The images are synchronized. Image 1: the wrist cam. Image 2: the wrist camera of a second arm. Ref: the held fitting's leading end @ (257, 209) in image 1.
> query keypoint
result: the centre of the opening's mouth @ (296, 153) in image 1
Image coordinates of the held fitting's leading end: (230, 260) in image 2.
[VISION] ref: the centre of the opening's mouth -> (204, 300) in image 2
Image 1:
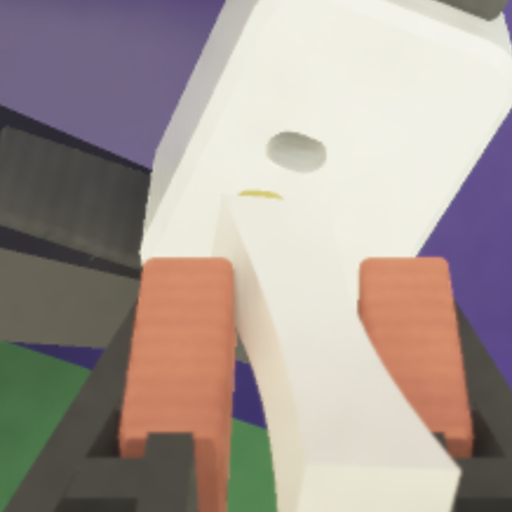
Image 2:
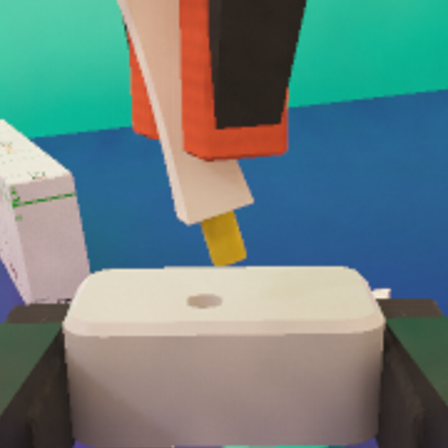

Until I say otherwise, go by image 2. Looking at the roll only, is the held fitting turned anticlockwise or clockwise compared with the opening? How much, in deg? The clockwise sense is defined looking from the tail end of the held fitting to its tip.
anticlockwise, 11.7°

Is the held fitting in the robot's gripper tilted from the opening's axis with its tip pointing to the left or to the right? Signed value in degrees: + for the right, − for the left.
16.5

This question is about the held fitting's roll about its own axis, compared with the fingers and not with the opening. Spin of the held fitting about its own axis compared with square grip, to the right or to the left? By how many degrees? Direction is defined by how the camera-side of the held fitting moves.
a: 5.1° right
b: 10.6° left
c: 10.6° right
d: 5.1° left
b

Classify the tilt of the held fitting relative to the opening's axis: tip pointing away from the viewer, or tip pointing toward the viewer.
toward

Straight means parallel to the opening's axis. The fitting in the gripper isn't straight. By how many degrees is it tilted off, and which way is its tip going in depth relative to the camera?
4.5°, tip toward the camera

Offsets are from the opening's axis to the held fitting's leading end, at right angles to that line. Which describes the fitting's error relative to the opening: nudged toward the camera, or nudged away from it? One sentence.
It's nudged toward the camera.
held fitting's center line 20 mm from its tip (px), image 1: (297, 322)
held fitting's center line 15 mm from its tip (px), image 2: (192, 137)
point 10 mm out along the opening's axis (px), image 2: (203, 221)
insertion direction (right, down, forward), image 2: [0.02, 0.91, 0.42]
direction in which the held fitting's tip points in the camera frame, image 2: [0.30, 0.89, 0.33]
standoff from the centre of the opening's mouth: 5.9 mm
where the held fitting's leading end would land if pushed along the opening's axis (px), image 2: (230, 306)
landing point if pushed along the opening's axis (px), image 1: (258, 170)
